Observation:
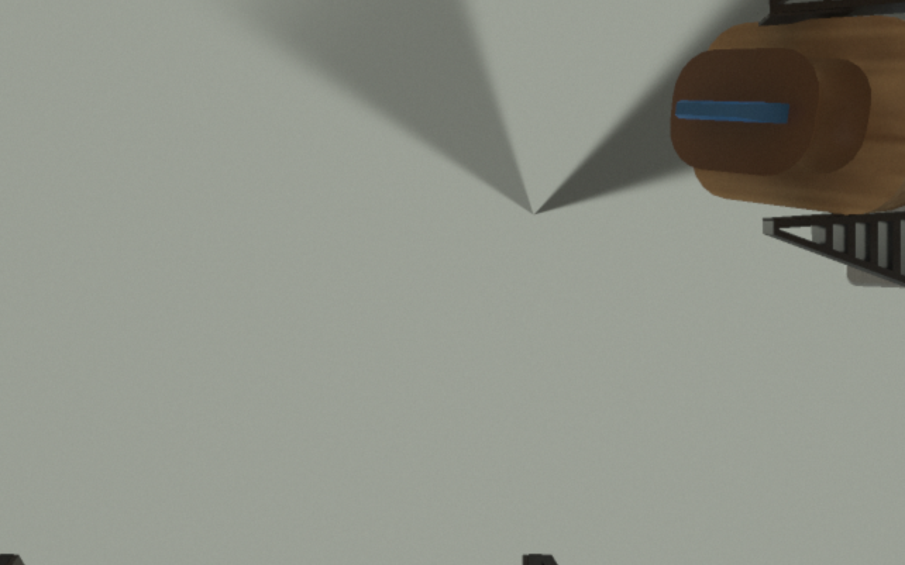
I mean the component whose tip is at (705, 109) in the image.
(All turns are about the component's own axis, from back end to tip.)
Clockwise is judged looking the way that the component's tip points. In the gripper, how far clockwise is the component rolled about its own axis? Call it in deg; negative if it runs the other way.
-10
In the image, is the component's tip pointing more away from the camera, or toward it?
toward
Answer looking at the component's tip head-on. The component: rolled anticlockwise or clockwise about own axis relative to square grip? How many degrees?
10° clockwise
